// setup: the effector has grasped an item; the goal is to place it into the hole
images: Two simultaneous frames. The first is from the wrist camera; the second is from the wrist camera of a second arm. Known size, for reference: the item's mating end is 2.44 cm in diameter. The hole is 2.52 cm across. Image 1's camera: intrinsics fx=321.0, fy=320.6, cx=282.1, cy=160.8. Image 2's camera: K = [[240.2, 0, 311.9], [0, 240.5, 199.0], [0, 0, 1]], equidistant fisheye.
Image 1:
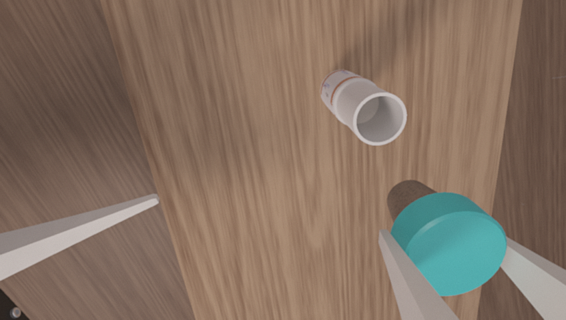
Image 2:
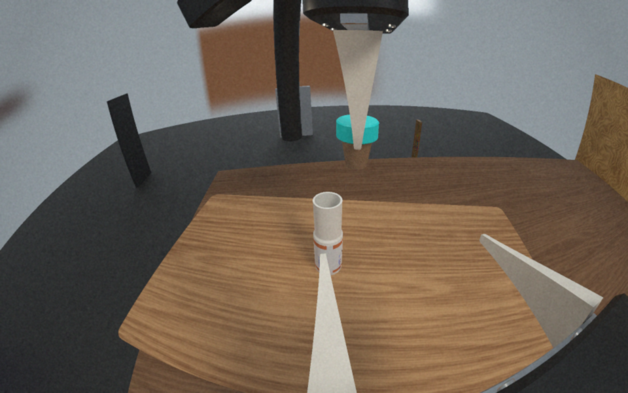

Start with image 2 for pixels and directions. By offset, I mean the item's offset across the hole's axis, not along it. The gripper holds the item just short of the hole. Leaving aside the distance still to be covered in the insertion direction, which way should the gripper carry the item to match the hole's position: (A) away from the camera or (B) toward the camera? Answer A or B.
A
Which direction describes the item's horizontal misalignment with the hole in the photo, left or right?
Right
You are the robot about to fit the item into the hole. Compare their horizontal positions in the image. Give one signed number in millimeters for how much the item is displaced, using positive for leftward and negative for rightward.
-26 mm
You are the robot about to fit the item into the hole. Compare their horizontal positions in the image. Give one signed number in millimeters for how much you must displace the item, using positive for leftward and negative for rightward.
+26 mm
